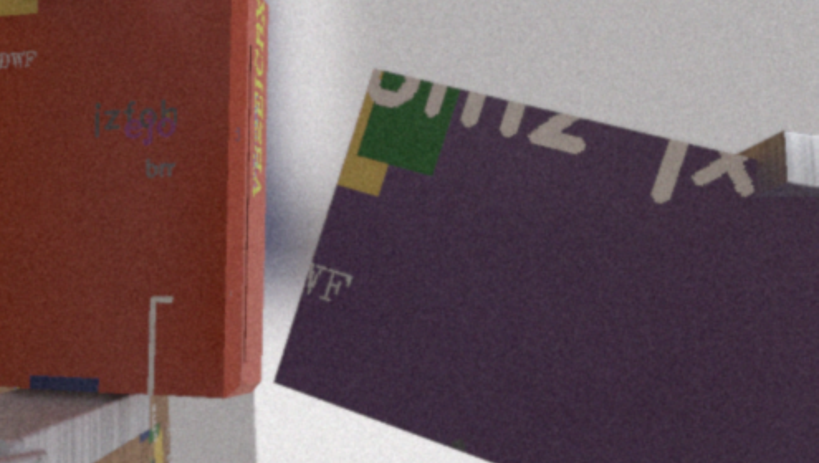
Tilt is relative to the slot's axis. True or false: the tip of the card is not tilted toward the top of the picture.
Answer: False

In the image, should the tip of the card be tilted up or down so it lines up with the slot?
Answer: down

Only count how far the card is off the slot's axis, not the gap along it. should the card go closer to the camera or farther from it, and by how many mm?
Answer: farther from the camera, 2 mm

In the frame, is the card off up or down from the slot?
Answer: down

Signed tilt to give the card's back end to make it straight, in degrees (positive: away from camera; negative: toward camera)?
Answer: +3°

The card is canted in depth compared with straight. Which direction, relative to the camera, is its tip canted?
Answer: Away from the camera
